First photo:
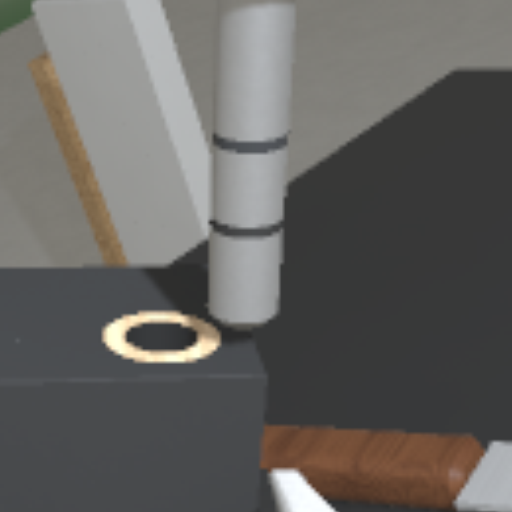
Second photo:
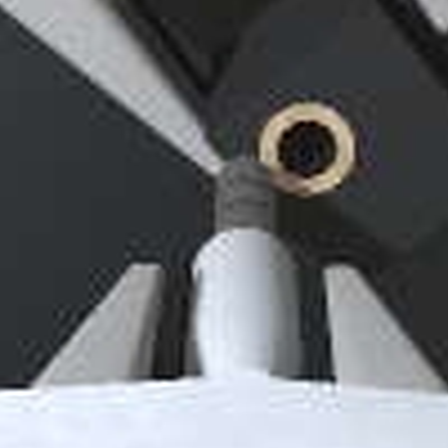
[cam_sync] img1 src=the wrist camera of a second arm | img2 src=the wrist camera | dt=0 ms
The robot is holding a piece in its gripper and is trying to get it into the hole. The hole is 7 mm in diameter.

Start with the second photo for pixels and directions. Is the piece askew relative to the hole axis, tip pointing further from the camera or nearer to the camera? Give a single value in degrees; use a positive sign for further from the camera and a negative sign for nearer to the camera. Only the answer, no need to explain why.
2
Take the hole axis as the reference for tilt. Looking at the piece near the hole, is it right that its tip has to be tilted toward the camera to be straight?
Yes
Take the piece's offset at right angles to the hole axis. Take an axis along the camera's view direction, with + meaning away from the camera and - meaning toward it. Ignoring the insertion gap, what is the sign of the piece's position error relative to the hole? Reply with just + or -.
+
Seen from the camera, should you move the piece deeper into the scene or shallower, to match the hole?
Shallower
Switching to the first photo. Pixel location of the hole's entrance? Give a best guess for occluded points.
[161, 336]
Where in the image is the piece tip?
[242, 317]
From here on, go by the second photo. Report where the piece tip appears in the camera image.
[246, 179]
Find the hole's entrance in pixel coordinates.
[306, 149]
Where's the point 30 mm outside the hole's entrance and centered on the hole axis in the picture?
[316, 251]
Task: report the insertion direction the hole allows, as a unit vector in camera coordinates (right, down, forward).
[-0.01, -0.40, 0.92]
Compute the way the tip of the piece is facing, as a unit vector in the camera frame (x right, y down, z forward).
[-0.01, -0.36, 0.93]
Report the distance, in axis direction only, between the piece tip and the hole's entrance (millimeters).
2.8
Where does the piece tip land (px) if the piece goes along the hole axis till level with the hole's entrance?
[246, 171]
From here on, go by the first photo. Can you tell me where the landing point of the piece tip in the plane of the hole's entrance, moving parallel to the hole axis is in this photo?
[240, 345]
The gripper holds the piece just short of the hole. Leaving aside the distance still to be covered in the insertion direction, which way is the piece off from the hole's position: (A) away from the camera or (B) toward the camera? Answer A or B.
B
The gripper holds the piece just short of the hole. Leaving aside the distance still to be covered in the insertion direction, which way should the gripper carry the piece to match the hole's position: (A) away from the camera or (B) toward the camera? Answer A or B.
A
